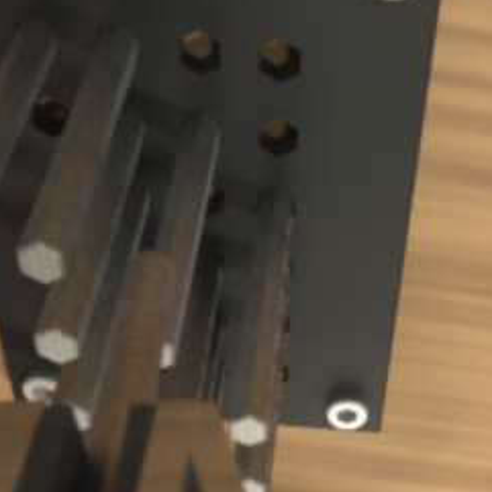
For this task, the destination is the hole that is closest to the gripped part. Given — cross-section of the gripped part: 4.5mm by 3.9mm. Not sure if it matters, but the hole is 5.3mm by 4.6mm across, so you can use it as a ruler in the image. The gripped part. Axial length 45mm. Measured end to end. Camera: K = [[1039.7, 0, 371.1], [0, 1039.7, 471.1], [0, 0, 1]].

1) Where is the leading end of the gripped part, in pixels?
[152, 267]

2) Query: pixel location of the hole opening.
[200, 53]

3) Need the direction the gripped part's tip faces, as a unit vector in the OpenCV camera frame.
[-0.02, -0.76, 0.65]

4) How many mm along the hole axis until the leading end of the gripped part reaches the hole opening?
35.4 mm

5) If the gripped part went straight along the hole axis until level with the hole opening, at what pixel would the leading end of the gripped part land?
[200, 72]

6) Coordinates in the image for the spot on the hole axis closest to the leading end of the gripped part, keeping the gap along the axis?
[151, 246]

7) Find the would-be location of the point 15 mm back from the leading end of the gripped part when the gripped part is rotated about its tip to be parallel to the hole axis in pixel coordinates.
[124, 381]

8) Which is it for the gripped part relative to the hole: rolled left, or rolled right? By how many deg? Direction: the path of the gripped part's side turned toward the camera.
5.2 degrees left

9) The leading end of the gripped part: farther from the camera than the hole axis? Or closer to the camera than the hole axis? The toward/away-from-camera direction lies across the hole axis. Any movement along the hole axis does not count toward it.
farther

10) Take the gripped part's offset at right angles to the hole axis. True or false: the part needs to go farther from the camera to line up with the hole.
False

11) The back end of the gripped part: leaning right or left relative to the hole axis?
right

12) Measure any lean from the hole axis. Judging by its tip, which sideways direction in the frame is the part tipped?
Left
